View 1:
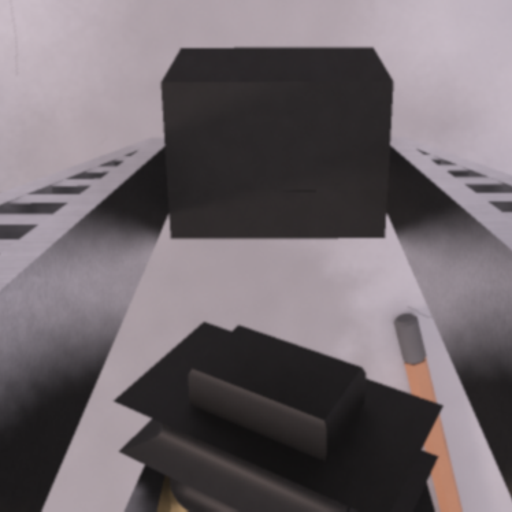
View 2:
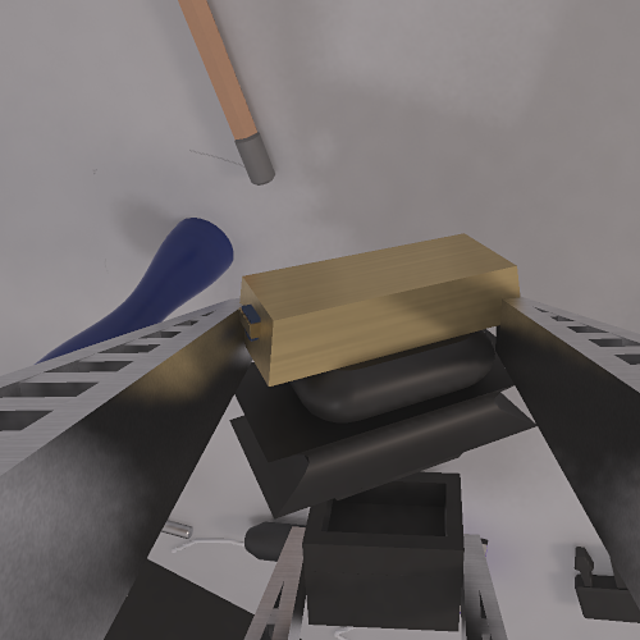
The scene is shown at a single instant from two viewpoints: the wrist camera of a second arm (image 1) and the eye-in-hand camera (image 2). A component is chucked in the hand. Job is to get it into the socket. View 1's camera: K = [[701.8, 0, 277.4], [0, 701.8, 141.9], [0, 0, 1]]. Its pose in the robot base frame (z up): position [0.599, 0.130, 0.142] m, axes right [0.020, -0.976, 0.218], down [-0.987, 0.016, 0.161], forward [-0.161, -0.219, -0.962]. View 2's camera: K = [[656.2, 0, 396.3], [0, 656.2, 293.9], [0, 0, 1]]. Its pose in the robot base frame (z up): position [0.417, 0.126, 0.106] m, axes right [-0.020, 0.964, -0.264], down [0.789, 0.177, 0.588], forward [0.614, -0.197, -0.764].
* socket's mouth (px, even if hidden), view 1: [277, 207]
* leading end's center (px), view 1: [277, 367]
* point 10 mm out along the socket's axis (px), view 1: [277, 251]
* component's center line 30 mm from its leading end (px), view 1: [277, 486]
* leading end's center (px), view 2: [383, 454]
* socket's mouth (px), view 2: [386, 506]
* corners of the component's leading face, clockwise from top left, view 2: [308, 451], [421, 415], [459, 457], [337, 500]
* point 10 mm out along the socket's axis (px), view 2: [386, 476]
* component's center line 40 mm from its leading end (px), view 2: [382, 291]
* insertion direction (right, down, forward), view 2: [-0.01, 0.89, 0.45]
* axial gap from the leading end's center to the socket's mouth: 28 mm
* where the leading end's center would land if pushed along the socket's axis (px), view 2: [383, 546]
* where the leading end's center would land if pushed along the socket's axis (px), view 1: [276, 238]
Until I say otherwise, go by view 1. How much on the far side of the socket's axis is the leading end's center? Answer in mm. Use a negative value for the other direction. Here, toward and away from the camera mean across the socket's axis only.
-13
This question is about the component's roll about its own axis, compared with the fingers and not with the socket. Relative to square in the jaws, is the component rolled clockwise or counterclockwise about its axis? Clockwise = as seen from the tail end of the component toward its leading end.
counterclockwise
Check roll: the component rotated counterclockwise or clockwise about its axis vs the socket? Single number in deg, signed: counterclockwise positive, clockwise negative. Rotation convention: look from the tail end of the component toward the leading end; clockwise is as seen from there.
30
